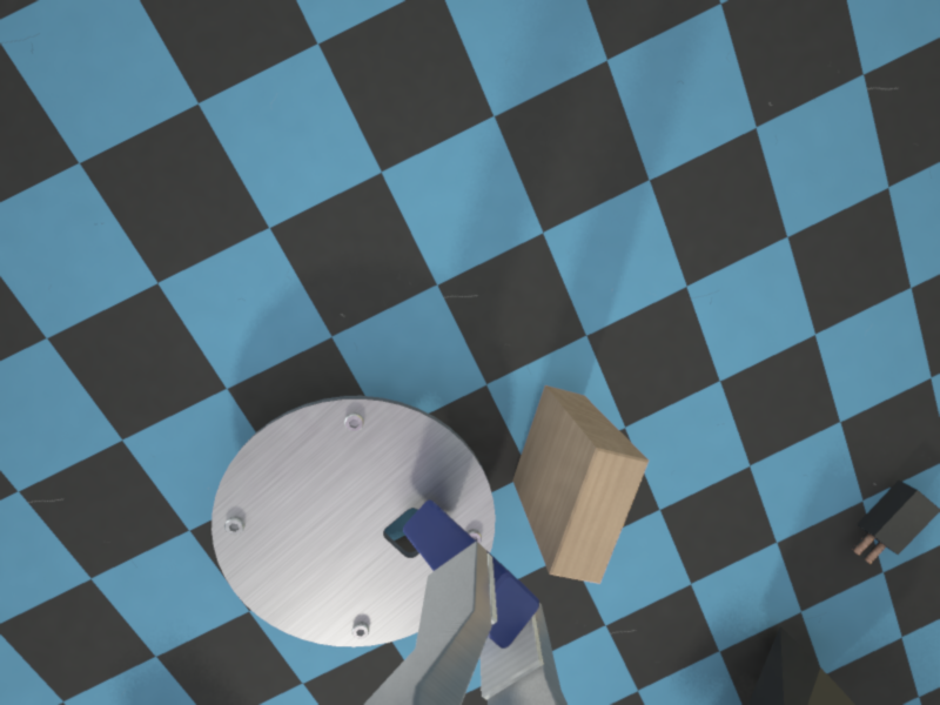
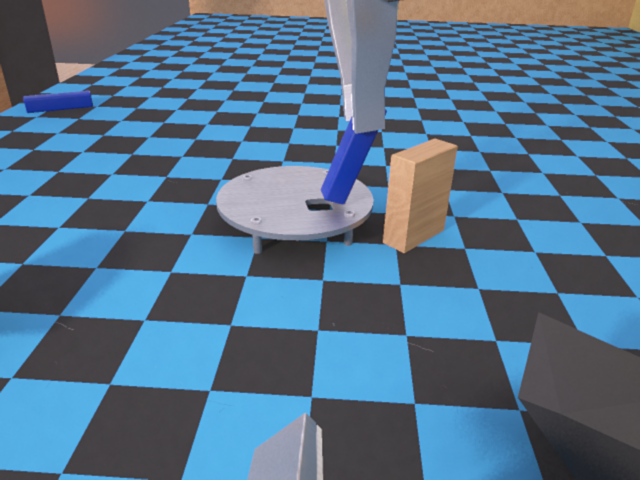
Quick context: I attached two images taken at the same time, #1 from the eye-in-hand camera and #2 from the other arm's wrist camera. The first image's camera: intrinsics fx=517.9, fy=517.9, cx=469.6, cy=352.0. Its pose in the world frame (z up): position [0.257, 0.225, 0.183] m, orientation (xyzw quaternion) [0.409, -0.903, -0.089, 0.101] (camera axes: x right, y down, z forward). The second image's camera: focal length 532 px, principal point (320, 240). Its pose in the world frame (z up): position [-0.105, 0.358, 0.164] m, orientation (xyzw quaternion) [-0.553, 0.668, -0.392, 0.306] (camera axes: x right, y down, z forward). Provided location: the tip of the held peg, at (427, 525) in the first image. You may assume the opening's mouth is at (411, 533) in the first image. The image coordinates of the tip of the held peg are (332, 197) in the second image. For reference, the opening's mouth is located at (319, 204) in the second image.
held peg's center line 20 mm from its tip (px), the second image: (345, 168)
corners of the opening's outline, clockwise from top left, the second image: (304, 199), (329, 197), (335, 209), (308, 211)
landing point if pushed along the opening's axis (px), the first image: (427, 519)
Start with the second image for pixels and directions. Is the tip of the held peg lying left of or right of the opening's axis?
right
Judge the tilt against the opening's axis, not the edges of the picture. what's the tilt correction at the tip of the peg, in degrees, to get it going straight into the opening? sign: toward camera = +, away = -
-3°
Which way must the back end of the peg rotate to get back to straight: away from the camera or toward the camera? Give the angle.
Toward the camera, 3°
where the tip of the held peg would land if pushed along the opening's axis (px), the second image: (331, 203)
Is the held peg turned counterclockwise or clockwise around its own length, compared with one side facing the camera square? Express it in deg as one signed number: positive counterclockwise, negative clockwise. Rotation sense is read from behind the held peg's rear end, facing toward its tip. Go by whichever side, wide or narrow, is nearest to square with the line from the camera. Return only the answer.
22
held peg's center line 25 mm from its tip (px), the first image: (453, 553)
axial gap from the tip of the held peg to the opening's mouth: 0.0039 m
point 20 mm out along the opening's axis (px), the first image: (411, 570)
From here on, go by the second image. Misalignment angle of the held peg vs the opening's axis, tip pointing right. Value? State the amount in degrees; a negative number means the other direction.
-20
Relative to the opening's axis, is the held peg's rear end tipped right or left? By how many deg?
20° right
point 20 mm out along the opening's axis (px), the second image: (320, 173)
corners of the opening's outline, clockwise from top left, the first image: (379, 533), (413, 504), (444, 533), (410, 561)
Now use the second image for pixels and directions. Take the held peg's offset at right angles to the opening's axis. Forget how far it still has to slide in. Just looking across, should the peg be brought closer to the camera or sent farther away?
closer
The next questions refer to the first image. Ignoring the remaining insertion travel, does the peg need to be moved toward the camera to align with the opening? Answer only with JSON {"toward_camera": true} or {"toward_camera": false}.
{"toward_camera": false}
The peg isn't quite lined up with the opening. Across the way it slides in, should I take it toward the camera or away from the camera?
away
